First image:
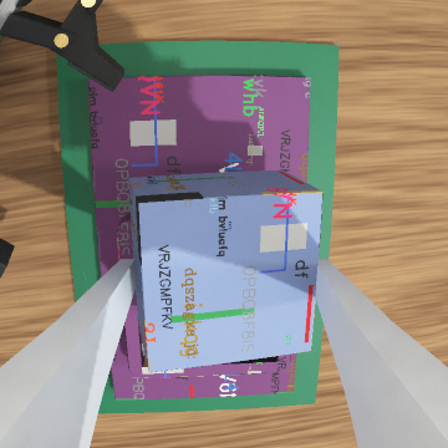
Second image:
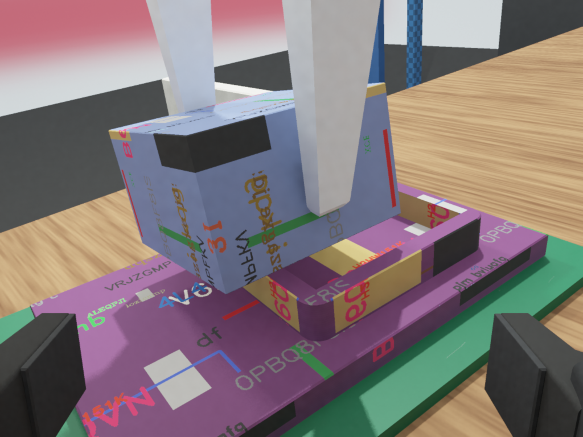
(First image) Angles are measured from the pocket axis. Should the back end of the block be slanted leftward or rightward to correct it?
It should be slanted leftward.
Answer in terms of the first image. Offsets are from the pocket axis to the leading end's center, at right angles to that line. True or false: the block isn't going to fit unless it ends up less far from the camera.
False
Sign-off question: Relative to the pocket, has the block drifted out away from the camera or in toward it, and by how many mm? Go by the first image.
In toward the camera, 26 mm
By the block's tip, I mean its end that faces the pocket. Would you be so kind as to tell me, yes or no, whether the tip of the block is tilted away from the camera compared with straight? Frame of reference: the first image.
No
